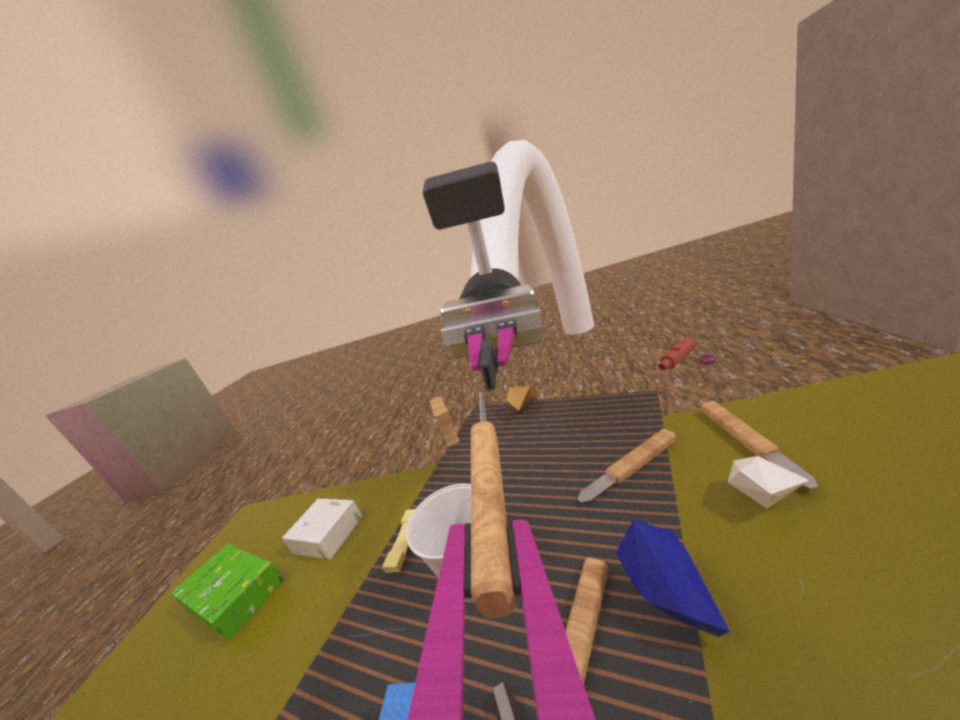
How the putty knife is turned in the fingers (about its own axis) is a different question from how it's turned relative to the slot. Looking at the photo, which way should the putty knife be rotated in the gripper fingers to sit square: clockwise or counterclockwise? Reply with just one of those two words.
clockwise
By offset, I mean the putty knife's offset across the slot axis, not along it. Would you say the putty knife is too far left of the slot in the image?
Yes
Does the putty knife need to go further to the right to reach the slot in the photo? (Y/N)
Y
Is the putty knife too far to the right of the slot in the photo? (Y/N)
N
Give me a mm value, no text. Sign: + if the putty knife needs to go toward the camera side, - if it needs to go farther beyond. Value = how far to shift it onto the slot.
12.5
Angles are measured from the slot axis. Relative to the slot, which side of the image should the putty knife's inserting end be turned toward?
Right
